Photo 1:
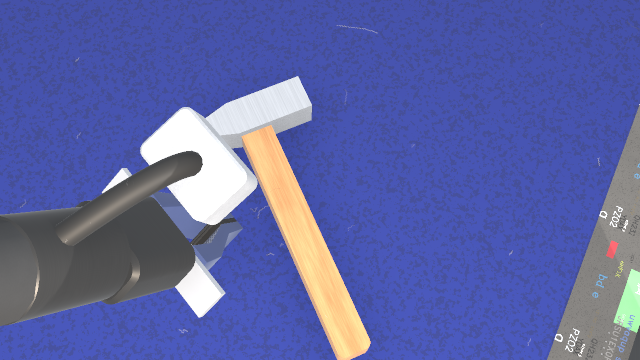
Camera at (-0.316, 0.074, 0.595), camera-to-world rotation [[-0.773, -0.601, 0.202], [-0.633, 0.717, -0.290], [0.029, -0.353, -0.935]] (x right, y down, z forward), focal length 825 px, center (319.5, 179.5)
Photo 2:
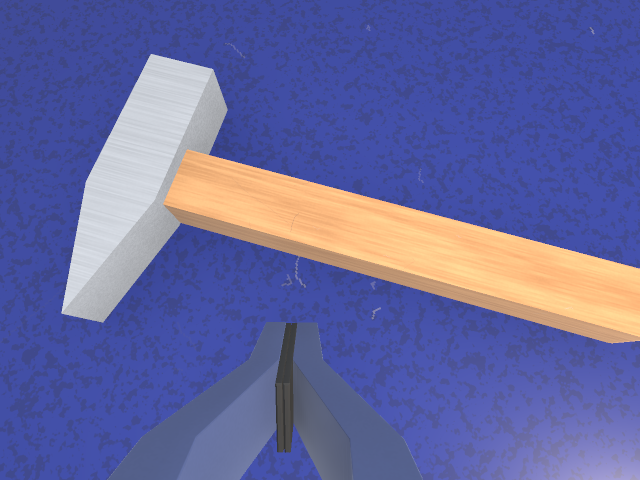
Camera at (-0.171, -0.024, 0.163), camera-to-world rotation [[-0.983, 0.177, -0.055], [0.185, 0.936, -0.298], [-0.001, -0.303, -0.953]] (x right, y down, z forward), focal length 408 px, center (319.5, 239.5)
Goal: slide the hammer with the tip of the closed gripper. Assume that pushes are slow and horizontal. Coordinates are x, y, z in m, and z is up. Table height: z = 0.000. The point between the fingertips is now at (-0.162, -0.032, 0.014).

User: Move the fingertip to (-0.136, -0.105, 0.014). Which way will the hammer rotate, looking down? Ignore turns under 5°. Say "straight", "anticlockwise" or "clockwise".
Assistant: anticlockwise

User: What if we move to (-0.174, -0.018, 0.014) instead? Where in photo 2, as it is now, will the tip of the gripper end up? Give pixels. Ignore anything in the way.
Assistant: (333, 385)

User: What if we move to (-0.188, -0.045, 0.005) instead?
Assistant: (353, 306)

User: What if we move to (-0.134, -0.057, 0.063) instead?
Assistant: (152, 263)

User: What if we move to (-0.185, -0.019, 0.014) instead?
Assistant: (362, 377)

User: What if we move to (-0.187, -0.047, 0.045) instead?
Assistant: (358, 278)
